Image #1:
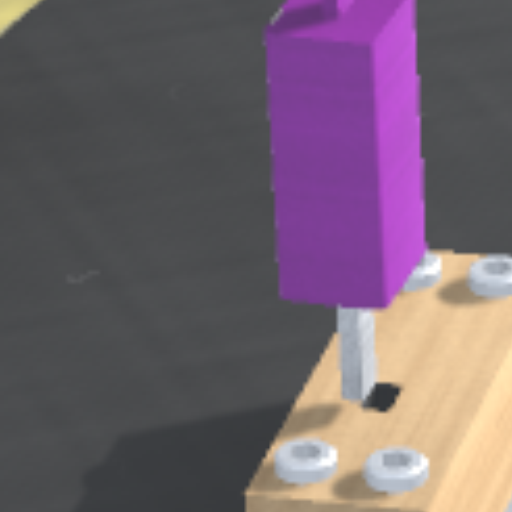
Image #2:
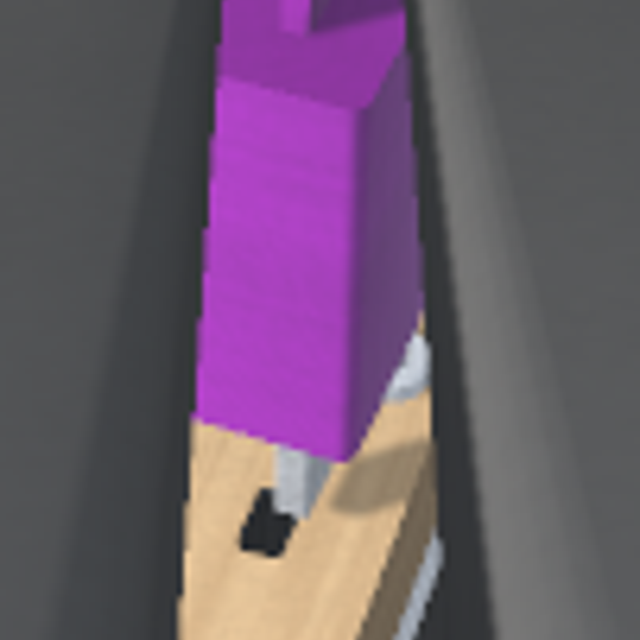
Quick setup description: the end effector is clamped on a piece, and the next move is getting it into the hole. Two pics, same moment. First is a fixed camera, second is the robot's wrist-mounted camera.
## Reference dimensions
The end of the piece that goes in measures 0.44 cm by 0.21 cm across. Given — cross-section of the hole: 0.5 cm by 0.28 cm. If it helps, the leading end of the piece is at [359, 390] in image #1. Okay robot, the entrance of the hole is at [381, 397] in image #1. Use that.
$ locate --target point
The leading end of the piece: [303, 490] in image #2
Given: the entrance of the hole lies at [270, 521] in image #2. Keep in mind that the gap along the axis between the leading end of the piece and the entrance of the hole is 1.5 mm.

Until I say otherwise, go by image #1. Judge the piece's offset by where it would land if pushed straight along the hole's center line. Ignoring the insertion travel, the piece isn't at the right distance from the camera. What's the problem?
It's too close to the camera.
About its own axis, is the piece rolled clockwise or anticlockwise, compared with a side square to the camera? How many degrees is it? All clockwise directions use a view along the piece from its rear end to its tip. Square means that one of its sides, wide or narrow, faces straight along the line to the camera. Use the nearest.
Can't tell exactly from this view: probably between 37° clockwise and 4° anticlockwise. I'd look again from closer, or from another side.
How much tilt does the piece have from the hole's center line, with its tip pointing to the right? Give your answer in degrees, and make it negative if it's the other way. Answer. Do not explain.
-1
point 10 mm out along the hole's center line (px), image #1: [374, 300]
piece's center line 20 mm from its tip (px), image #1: [349, 195]
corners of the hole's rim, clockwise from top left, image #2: [262, 486], [305, 497], [279, 558], [236, 546]
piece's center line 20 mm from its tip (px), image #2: [307, 264]
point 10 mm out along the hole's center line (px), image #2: [272, 416]
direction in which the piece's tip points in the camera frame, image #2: [0.00, 0.79, 0.61]
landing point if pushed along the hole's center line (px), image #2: [303, 505]
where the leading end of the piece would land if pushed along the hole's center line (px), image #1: [360, 405]
